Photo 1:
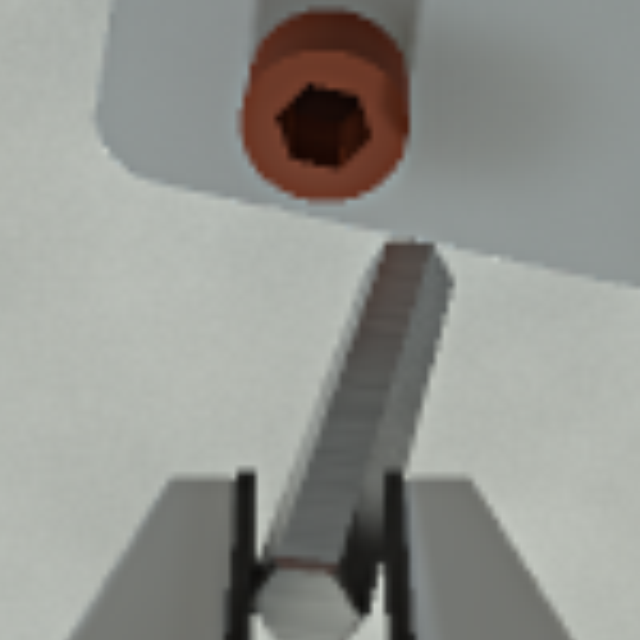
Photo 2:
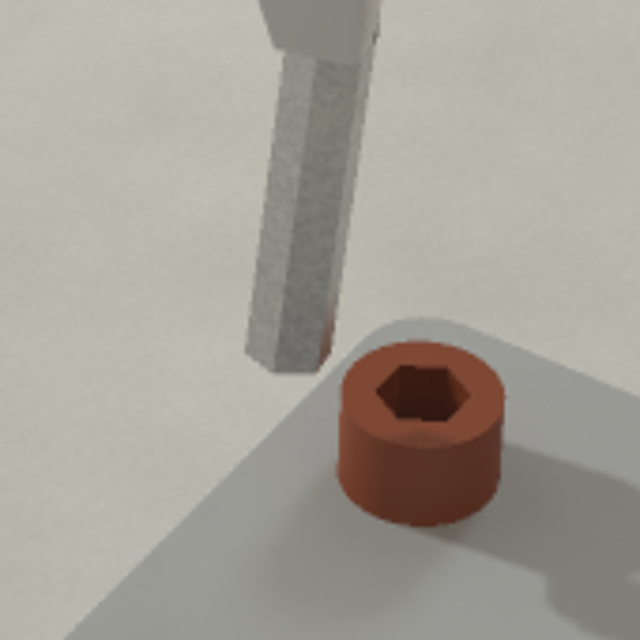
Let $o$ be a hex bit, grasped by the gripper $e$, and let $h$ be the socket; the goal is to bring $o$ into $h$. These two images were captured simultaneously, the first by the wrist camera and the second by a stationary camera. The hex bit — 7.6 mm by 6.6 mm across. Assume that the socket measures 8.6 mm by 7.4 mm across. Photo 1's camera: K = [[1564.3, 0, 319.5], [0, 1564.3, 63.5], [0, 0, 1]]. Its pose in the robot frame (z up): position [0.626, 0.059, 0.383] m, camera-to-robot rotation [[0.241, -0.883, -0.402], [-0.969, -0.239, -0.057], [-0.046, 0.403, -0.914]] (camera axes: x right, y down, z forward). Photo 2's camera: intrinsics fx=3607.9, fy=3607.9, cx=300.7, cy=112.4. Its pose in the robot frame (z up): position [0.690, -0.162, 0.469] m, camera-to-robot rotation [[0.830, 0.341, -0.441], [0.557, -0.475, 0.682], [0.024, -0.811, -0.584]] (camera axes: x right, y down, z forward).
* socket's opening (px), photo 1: [324, 127]
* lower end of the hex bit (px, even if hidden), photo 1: [410, 273]
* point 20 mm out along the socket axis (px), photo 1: [312, 246]
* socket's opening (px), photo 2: [423, 393]
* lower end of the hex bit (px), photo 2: [287, 357]
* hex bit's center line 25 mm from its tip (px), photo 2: [322, 102]
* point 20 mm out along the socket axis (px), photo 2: [433, 213]
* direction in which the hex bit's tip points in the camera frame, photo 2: [-0.12, 0.88, 0.47]
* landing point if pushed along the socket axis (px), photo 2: [285, 417]
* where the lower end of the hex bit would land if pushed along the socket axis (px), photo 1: [409, 232]

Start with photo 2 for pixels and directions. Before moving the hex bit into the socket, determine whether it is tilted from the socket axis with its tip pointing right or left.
left

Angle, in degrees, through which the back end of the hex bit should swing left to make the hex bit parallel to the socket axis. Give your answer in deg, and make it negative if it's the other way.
+5

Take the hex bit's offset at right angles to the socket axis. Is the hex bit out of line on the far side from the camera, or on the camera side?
On the camera side, 4.1 mm.

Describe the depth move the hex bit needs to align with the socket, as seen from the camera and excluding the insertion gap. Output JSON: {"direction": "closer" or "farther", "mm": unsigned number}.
{"direction": "farther", "mm": 4.1}

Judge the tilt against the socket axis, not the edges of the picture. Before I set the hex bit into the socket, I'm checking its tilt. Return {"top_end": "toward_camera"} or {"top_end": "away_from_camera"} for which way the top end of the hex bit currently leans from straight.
{"top_end": "away_from_camera"}

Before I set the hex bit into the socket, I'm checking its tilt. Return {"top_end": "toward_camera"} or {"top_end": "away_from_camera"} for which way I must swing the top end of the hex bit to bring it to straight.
{"top_end": "toward_camera"}

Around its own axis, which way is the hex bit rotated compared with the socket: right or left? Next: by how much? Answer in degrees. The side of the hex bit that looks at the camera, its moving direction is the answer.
right, 13°

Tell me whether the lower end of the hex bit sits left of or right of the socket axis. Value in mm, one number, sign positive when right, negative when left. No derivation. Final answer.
-12.0

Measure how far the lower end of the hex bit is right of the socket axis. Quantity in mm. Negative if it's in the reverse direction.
-12.0

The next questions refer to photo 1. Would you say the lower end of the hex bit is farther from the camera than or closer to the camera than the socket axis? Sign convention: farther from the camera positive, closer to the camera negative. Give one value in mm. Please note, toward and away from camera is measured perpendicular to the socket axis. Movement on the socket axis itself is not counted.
+10.0

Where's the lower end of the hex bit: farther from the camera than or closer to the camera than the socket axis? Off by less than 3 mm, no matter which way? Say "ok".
farther
